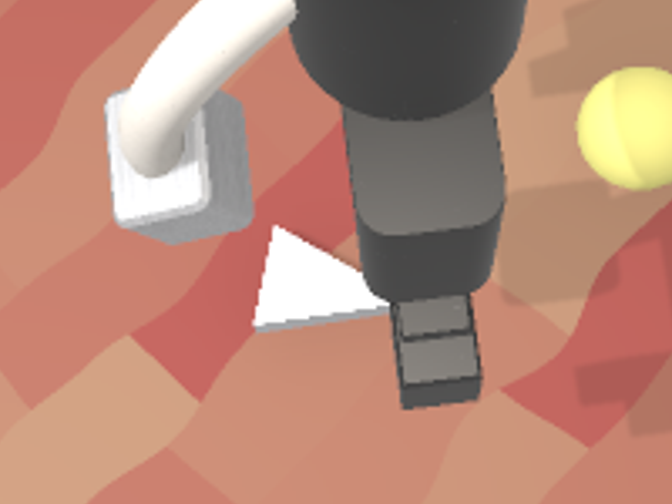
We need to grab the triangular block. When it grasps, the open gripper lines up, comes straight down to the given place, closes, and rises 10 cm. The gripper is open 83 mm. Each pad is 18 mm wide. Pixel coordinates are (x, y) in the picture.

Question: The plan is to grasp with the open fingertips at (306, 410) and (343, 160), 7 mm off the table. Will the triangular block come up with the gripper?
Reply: Yes
